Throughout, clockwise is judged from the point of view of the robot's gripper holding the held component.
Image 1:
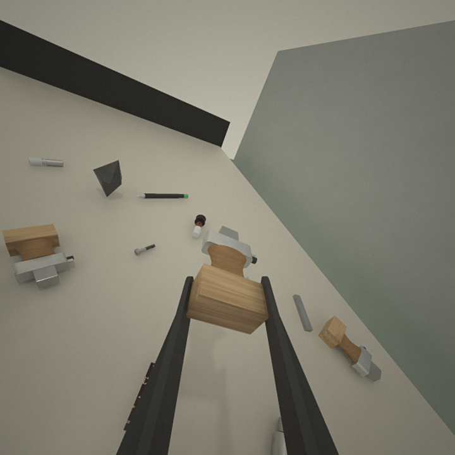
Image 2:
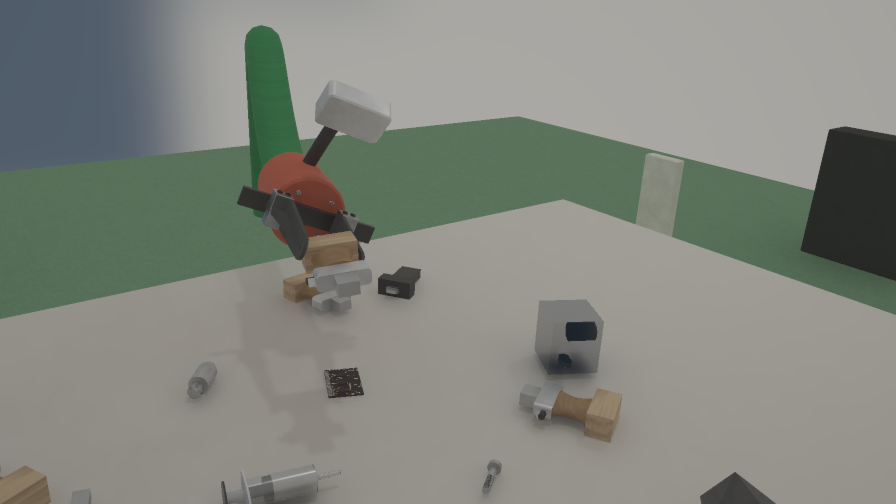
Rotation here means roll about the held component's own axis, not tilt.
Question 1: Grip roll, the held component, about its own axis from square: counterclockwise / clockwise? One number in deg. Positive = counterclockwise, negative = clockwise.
-27
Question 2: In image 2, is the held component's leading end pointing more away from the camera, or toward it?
toward
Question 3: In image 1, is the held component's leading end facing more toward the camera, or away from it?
away
